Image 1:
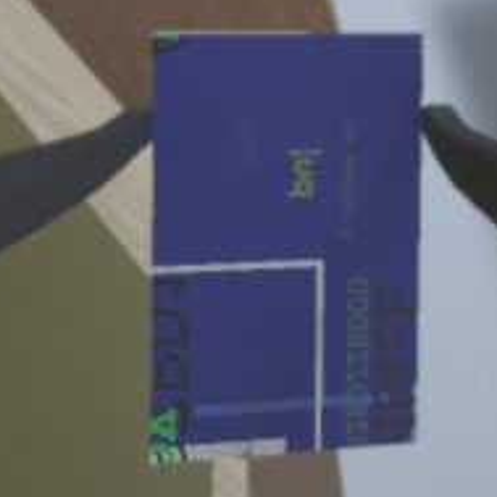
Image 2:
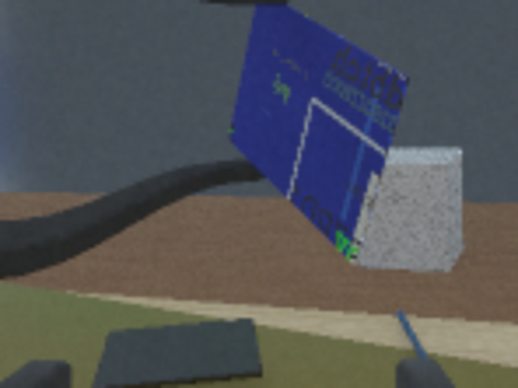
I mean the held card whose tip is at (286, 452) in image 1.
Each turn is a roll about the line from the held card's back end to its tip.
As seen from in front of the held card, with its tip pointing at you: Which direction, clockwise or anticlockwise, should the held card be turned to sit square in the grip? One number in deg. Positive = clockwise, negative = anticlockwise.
-6
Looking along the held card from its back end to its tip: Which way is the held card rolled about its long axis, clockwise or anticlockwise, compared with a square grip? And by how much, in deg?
anticlockwise, 6°
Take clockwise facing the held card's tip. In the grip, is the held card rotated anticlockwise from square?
no
